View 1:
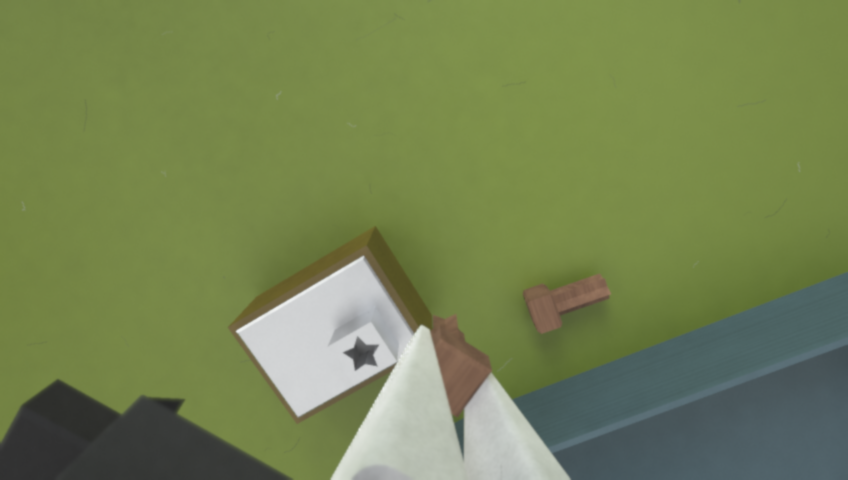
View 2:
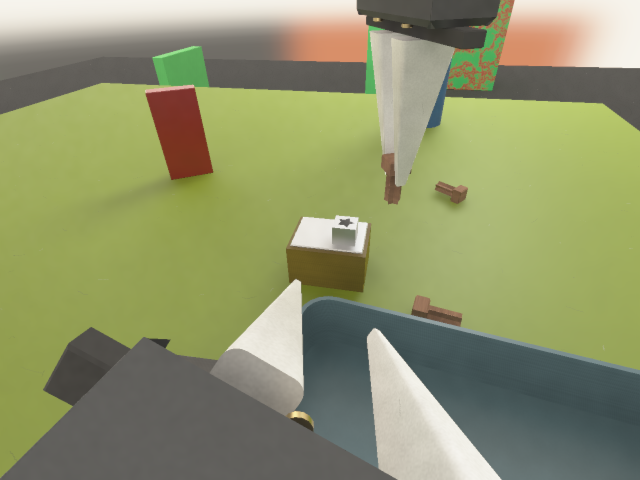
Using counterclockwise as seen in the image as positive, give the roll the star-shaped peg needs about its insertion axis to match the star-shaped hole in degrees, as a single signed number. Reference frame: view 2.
-25.7
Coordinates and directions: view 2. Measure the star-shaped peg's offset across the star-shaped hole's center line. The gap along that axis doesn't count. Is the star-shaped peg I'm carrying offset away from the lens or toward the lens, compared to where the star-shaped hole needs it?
It's offset toward the lens.
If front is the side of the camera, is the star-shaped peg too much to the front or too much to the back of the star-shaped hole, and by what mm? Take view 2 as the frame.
Too much to the front, 1.1 mm.
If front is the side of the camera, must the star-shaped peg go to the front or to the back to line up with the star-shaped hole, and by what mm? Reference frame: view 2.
To the back, 1.1 mm.
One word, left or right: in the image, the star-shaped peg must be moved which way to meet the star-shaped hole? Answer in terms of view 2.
left
